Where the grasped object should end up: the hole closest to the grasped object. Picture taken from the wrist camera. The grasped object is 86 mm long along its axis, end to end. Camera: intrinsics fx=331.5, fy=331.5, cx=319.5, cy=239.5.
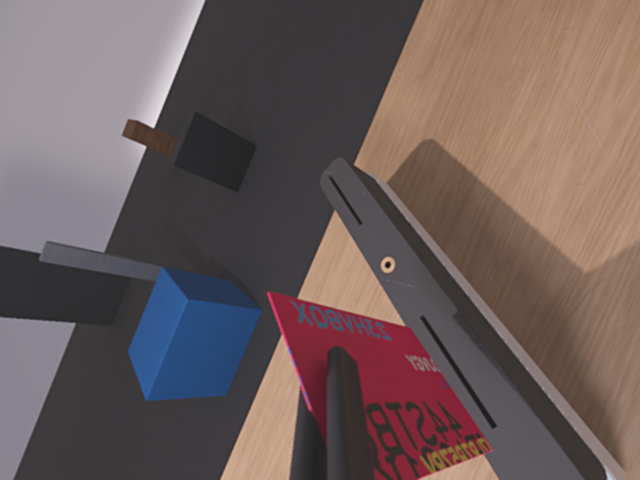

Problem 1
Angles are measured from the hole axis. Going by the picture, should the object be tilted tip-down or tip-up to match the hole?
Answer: tip-up
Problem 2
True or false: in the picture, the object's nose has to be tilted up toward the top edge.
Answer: True
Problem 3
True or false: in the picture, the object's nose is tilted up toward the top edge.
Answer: False
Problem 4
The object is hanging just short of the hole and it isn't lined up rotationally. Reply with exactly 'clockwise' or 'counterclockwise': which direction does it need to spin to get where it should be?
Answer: clockwise
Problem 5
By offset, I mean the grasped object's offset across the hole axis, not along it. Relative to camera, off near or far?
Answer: Near
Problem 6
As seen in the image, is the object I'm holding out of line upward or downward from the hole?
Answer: downward
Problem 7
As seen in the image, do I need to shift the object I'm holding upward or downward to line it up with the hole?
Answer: upward
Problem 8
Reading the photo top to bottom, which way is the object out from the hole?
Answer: Toward the bottom
